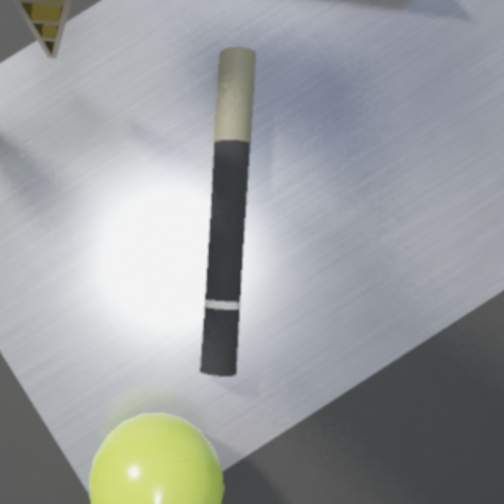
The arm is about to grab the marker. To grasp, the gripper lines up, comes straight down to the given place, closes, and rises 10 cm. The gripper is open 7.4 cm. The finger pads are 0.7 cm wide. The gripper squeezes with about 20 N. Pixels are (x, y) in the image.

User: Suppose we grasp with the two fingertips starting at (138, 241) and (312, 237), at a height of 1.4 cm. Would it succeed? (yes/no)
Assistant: no
